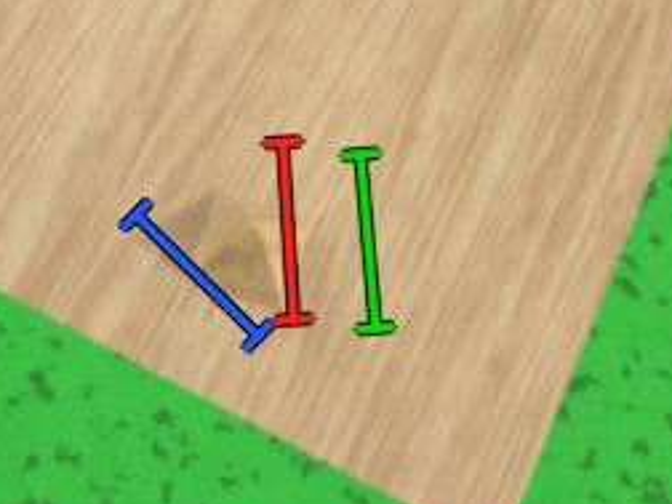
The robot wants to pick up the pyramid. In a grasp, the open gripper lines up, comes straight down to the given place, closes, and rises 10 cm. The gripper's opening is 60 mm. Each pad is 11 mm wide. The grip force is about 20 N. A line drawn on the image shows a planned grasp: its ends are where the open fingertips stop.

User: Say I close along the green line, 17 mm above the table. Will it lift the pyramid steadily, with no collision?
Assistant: No
